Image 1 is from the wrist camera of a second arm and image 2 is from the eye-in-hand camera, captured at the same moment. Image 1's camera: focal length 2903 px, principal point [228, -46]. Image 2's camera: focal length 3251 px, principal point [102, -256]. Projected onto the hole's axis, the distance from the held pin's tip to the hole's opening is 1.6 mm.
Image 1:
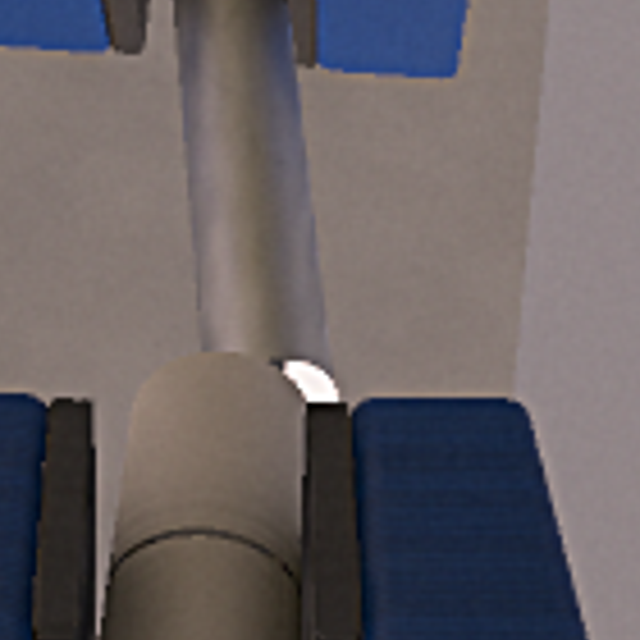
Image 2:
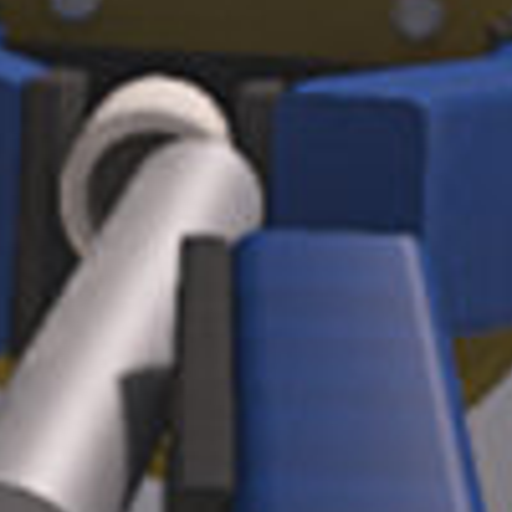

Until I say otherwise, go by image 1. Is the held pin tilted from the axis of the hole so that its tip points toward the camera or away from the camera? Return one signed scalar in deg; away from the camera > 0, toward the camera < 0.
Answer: 12

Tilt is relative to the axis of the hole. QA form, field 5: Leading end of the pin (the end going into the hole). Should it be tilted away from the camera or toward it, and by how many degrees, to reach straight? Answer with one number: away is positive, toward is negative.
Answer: -12°

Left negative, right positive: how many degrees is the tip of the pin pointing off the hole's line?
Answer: 9°

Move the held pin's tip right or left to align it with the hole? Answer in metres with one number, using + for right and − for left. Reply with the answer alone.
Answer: -0.003
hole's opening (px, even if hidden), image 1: [223, 418]
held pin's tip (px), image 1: [270, 400]
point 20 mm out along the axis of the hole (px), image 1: [244, 210]
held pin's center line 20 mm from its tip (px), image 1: [245, 145]
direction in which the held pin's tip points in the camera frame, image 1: [0.07, 0.69, -0.72]
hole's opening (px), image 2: [150, 196]
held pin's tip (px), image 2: [196, 203]
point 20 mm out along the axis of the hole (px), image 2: [146, 222]
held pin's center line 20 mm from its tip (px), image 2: [140, 309]
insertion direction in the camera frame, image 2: [0.03, 0.07, 1.00]
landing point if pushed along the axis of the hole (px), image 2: [196, 201]
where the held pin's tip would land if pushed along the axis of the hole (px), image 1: [269, 418]
